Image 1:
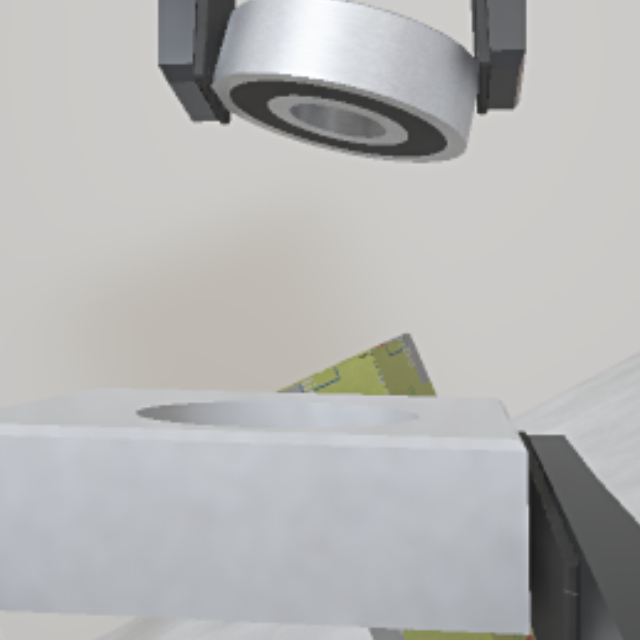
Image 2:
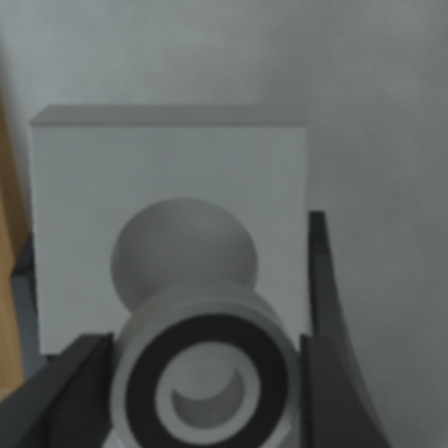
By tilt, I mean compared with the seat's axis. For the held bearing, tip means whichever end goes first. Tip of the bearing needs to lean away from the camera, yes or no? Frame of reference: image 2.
No
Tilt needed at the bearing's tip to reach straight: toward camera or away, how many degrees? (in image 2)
Toward, 8°
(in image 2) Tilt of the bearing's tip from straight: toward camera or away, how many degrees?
Away, 8°
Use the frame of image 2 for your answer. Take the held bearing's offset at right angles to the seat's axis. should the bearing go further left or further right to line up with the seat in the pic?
further left
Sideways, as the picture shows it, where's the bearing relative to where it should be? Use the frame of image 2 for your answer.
Too far right
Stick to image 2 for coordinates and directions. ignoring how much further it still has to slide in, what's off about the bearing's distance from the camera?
it's too far
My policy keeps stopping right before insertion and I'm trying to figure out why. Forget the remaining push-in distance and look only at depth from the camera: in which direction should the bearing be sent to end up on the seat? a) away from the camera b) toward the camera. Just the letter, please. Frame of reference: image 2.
b
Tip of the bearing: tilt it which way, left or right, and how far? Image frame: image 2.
10° to the right
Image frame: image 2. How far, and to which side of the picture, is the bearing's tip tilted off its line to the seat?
10° to the left
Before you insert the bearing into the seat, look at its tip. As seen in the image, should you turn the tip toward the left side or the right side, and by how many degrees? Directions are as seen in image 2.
The right side, 10 degrees
